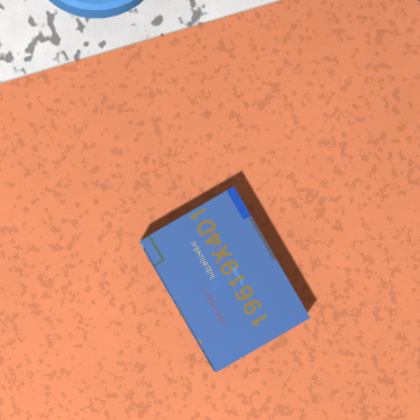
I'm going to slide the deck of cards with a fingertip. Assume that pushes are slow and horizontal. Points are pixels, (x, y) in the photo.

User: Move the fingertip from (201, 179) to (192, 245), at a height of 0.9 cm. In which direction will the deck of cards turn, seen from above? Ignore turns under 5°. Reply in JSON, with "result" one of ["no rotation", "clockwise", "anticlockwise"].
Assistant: {"result": "anticlockwise"}
